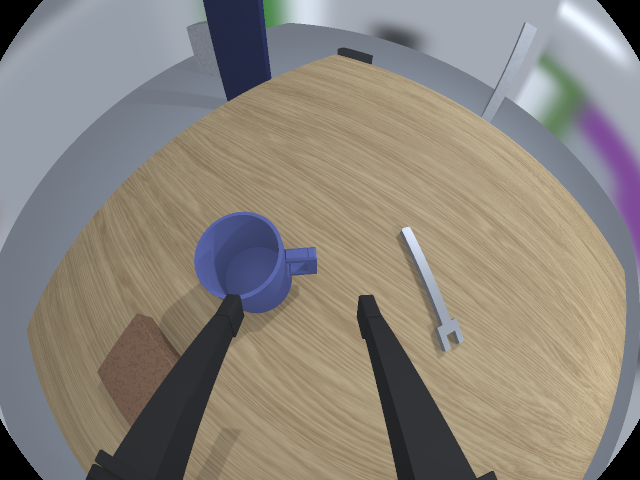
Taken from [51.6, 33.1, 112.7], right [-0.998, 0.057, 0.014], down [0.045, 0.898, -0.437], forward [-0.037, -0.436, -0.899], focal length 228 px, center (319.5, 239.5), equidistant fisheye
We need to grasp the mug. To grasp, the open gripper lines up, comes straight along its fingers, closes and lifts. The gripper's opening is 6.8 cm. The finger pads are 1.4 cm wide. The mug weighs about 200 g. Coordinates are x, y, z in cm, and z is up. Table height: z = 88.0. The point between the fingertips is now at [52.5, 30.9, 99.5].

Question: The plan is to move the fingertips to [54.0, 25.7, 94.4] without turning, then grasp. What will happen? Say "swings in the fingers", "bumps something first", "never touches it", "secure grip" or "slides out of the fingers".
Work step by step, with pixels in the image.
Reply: Open fingertips: [247, 257] and [323, 257]
Their height above the table: 6.4 cm
Way in: clear.
The fingers overlap it by 2.4 cm from their tips.
Width at the pads: 0.8 cm
Once gripped, the pads press on it about 10° from head-on.
Weight: about 200 g
Center of mass: [255, 268]
The pads can hold that.
Answer: secure grip

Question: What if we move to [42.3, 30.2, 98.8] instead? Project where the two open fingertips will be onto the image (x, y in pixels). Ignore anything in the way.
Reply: [405, 287] and [482, 280]

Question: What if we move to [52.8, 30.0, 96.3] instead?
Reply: [253, 300] and [345, 301]
